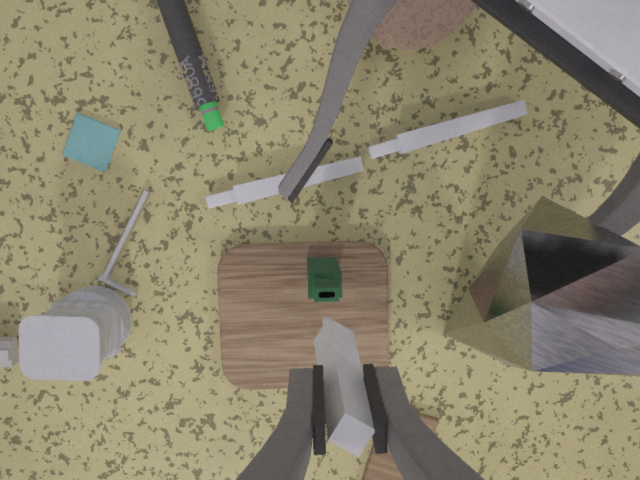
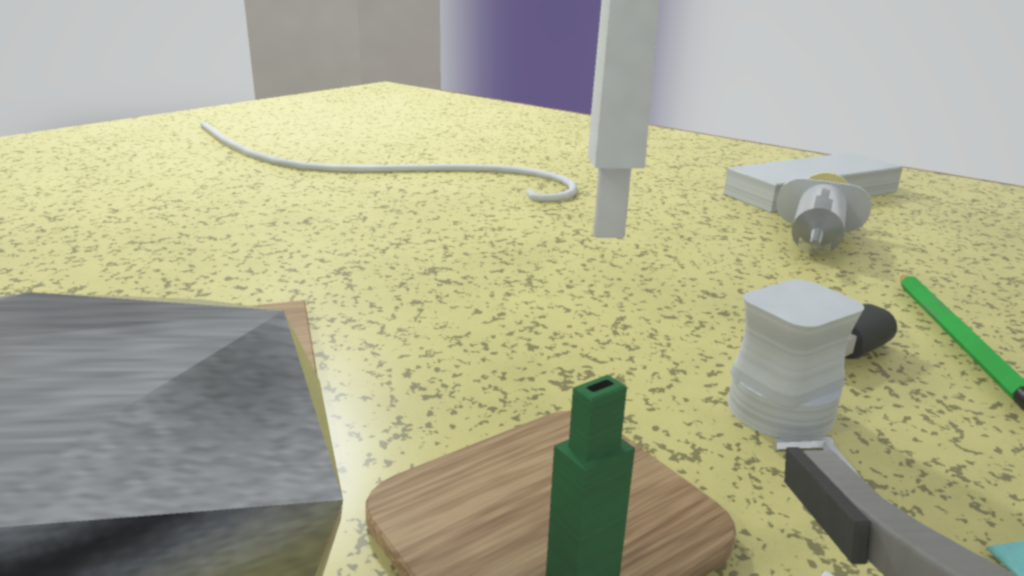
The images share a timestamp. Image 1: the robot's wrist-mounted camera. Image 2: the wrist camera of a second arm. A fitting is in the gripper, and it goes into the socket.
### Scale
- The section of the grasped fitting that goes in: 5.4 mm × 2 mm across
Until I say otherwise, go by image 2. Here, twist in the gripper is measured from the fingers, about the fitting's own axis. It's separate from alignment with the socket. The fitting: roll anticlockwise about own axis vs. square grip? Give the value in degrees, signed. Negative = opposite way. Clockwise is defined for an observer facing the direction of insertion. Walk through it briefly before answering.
Across its leading end, its midline runs from (593, 235) to (624, 236)
Square in the fingers, that would run from (597, 238) to (620, 233)
So it's rolled about 32° clockwise
So: -32
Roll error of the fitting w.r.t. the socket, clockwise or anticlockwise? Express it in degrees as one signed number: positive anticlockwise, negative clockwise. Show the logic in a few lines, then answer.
Across its leading end, its midline runs from (593, 235) to (624, 236)
Matched to the socket, that would run from (597, 238) to (620, 233)
So it's rolled about 32° clockwise
So: -32
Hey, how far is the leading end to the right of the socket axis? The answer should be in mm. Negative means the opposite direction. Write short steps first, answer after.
Leading end at (608, 236), socket at (600, 385)
Gap along the axis ≈ 29.5 mm
Pushed straight in, it lands at (595, 382)
Its miss has a component of 4.8 px to the left
Scale that way ≈ 5.34 px/mm
Offset = 4.8 / 5.34 = 0.9 mm
So: -0.9
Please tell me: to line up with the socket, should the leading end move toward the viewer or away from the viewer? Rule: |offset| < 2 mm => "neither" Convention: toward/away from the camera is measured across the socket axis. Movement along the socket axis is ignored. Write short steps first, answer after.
Image 2: leading end at (608, 236), socket at (600, 385)
Image 1: leading end at (331, 322), socket at (326, 294)
Let g be the gap along the axis, d the offset away from image 2's camera, and s the offset to the right in image 2
s ≈ -0.9 mm
In image 2 it looks 25.7 mm out along the axis: 0.85 g + 0.52 d = 25.7
In image 1 it looks -0.3 mm across the axis (right is positive): -0.81 d - 0.59 s = -0.3
Solving: g = 29.6 mm, d = 1.0 mm
So: neither
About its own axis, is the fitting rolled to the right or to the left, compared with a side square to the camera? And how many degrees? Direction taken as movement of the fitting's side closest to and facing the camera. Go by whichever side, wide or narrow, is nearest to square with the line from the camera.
12° right
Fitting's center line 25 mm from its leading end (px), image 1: (336, 350)
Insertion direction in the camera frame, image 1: [-0.03, -0.14, 0.99]
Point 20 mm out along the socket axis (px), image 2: (609, 288)
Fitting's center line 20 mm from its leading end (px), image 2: (619, 119)
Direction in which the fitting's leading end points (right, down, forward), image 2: [-0.03, 0.91, 0.41]
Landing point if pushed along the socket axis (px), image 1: (326, 298)
